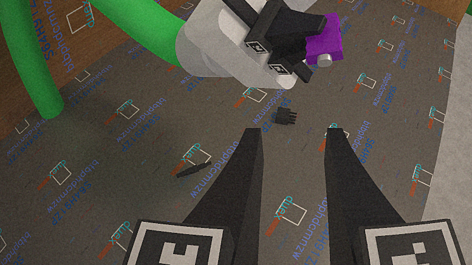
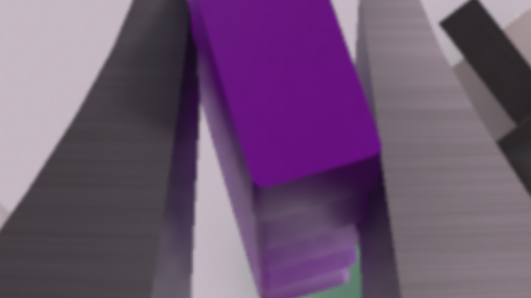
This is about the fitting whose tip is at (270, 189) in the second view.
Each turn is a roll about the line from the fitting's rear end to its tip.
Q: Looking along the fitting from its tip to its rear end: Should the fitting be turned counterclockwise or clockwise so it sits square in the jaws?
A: counterclockwise
